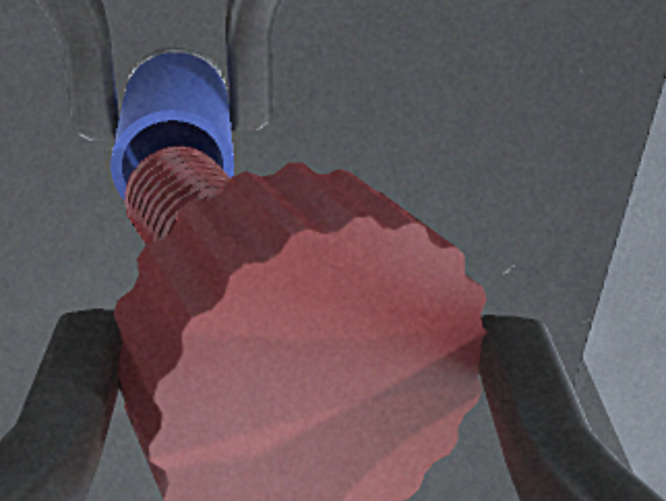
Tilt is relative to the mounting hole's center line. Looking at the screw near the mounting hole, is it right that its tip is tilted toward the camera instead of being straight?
No
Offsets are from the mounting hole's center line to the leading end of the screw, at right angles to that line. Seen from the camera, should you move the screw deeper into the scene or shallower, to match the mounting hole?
Shallower
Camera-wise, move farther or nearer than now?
Nearer
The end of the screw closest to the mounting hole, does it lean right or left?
It leans left.
